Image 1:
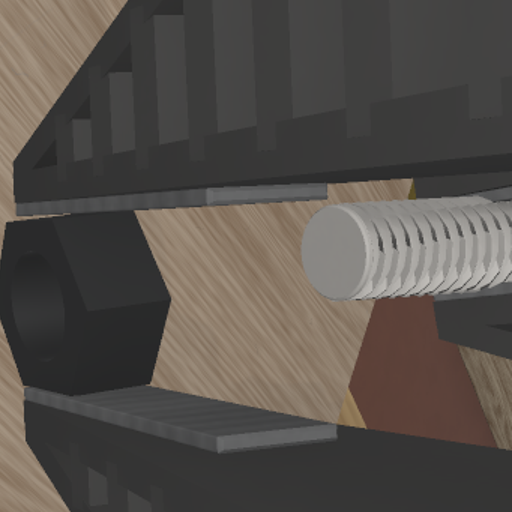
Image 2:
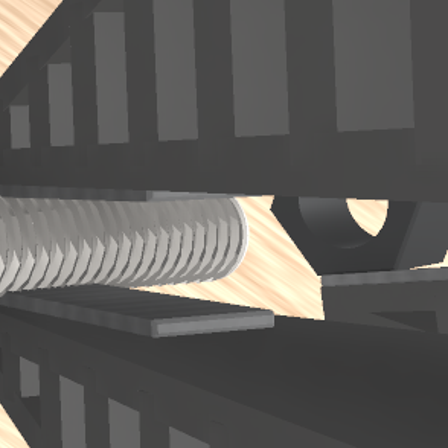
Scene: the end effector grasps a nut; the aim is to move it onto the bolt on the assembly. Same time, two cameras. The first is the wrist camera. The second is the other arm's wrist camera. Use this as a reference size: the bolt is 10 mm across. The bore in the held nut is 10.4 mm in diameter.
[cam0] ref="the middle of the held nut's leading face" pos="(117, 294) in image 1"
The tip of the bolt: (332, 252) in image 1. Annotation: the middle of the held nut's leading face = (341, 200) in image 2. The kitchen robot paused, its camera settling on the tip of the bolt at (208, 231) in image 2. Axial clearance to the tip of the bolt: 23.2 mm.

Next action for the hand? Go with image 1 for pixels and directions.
Tilt the nut's tail end 4° toward the top of the picture, pivoting on its leading end. Move the nut 3 mm toward the top of the picture and 2 mm toward the viewer. Then guide it straight on.
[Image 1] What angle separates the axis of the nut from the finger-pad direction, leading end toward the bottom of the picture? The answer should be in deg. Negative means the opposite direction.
-4
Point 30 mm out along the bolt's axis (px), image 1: (59, 270)
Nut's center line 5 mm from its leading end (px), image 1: (70, 301)
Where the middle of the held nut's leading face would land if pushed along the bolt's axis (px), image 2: (193, 205)
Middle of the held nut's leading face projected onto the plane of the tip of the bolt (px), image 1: (323, 280)
